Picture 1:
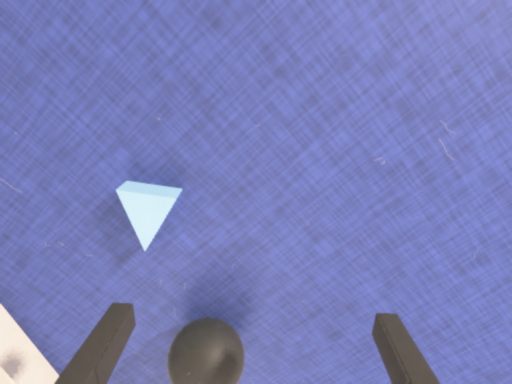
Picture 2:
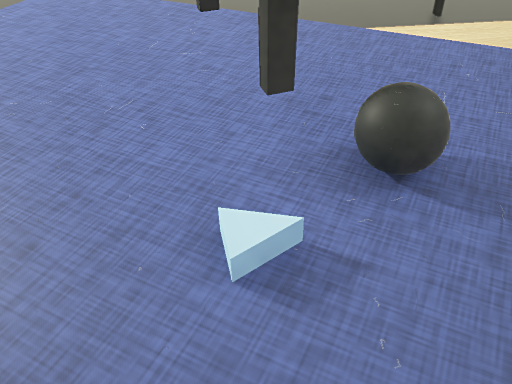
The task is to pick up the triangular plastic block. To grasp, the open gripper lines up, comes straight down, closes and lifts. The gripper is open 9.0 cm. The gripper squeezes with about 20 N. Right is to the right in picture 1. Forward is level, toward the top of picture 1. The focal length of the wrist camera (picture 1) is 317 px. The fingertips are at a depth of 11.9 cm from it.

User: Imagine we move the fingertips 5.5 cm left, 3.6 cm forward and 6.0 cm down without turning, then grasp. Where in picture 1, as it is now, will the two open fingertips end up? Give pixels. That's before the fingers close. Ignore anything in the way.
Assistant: (62, 171) and (236, 178)

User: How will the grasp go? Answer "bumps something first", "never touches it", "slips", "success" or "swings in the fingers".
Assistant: never touches it
